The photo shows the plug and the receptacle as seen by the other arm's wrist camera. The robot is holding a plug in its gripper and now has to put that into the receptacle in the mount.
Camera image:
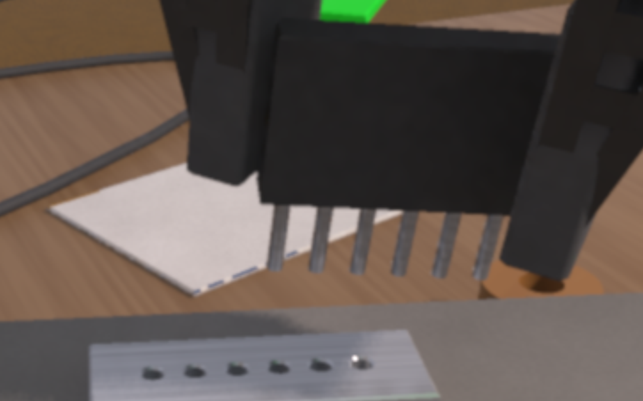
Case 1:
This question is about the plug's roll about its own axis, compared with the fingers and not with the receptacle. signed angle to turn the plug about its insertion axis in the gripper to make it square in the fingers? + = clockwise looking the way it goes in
+28°

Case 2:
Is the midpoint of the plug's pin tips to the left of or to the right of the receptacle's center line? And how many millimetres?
Right, 13.6 mm

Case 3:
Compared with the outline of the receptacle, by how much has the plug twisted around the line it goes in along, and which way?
Clockwise, 3°.

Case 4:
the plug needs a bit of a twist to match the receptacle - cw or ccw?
ccw

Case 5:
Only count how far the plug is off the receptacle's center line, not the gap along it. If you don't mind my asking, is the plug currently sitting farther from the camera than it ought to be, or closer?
farther

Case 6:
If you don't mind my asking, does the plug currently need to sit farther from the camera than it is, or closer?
closer

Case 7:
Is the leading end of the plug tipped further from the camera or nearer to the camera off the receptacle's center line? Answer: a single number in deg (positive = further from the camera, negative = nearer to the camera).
+4

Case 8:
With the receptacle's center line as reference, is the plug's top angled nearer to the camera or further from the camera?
Nearer

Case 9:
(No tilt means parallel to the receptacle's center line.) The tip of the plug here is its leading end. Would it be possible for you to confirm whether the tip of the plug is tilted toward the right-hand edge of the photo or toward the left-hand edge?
It is tilted toward the left-hand edge.

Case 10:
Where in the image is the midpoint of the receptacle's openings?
[258, 367]

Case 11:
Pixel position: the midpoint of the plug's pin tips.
[377, 271]

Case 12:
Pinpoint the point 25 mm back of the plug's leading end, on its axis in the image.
[416, 74]

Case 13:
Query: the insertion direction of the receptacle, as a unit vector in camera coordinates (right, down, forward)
[0.00, 0.84, 0.54]

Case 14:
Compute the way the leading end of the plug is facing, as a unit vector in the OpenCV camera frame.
[-0.07, 0.80, 0.60]

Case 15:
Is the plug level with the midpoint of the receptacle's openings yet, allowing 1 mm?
No

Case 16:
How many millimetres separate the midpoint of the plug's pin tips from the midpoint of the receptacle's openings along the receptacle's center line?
8.9 mm

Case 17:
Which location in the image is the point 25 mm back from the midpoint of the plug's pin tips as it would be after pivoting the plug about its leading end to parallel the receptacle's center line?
[397, 68]

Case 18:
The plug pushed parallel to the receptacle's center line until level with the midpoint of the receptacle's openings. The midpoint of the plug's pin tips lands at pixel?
[371, 334]
